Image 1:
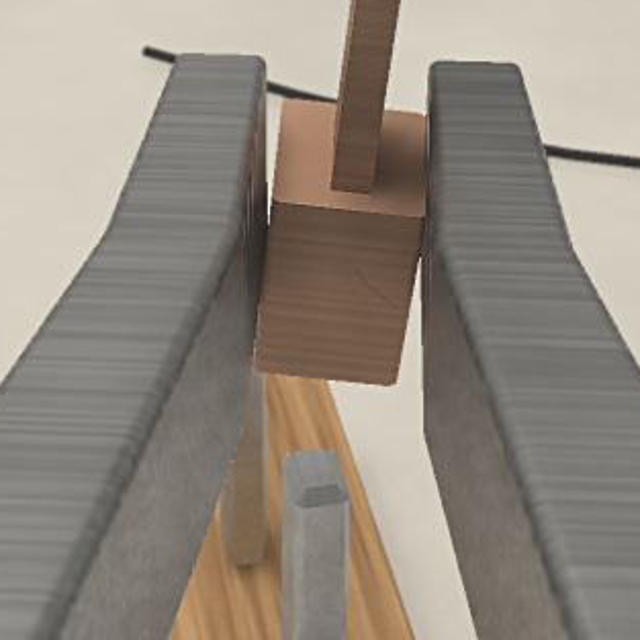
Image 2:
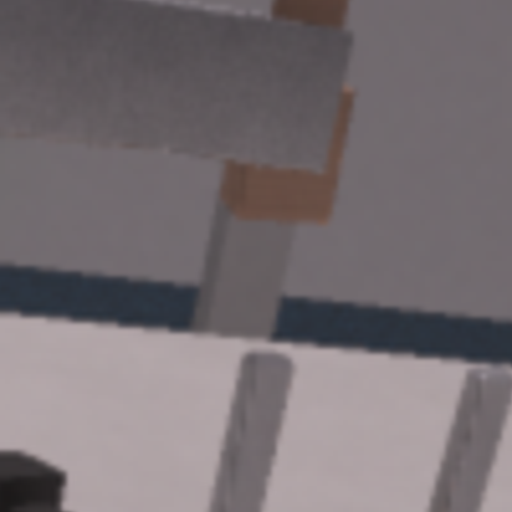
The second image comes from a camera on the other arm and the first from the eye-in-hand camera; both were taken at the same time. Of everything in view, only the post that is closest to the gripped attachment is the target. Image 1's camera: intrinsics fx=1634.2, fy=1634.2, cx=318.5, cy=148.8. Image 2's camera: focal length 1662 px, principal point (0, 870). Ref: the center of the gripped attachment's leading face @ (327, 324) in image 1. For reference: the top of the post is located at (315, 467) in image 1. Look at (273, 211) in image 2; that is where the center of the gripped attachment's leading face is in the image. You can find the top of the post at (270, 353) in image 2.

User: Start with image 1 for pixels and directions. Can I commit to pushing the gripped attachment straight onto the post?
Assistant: No. Tilt the gripped attachment's top 5° left and 4° away from the camera, pivoting on its leading end. Turn it 14° counterclockwise, as seen from its top. Move the gripped attachment 0.0010 m left and 0.0049 m away from the camera. Then guide it straight on.
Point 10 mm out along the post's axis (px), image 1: (316, 388)
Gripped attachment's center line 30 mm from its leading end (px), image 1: (369, 38)
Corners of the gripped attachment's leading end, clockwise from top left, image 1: (264, 264), (397, 278), (396, 389), (251, 374)
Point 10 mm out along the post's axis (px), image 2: (284, 289)
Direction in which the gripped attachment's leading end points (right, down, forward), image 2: [-0.09, 0.81, 0.58]
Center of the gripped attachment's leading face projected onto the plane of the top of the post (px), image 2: (243, 351)
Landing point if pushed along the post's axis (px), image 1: (324, 502)

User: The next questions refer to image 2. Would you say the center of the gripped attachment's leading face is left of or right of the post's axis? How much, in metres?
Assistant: Left, 0.0043 m

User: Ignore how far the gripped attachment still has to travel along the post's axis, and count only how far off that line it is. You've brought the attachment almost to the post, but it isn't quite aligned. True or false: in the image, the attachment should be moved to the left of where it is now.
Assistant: False
